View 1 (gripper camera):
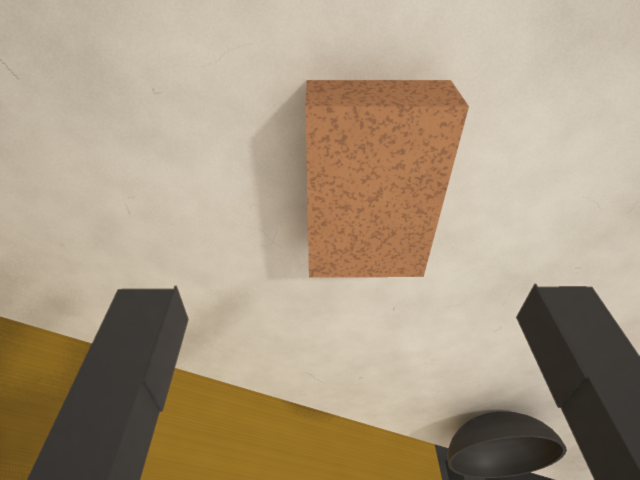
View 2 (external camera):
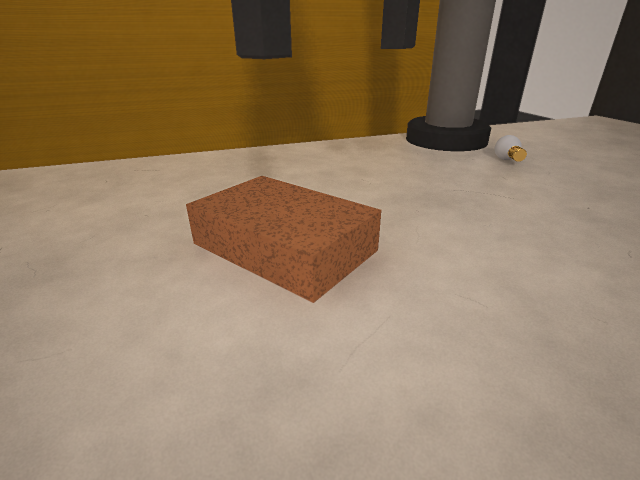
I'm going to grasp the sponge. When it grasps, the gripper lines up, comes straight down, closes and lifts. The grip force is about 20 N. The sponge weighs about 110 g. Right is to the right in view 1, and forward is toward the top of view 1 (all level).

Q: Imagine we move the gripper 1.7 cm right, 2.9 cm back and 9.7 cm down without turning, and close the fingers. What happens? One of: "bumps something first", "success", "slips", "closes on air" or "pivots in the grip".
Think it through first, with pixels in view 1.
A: Open fingertips: (282, 180) and (459, 180)
Their height above the table: 0.4 cm
Way in: clear.
The fingers overlap it by 2.2 cm from their tips.
Width at the pads: 5.8 cm
Once gripped, the pads press on it head-on.
Weight: about 110 g
Center of mass: (371, 190), 0.1 cm horizontally from the middle of where it's gripped
The pads can hold that.
Answer: success
